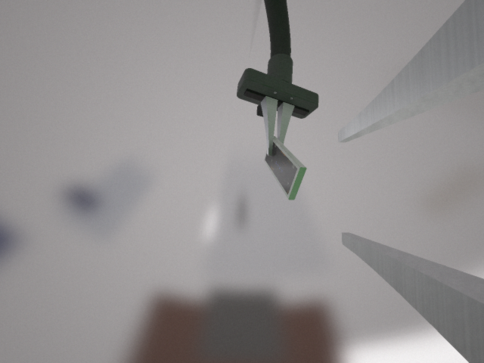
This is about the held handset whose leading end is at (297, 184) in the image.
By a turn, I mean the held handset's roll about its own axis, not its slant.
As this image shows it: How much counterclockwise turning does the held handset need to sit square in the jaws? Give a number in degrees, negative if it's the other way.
-7
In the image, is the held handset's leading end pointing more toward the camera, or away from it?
toward
